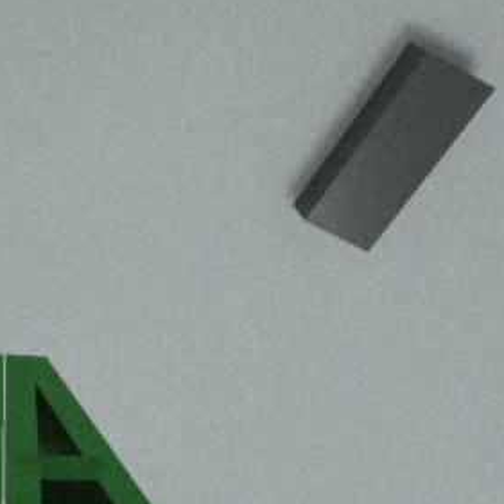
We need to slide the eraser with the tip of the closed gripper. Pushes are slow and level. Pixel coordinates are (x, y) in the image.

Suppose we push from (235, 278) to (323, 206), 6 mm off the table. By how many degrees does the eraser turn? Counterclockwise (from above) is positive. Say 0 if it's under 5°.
0
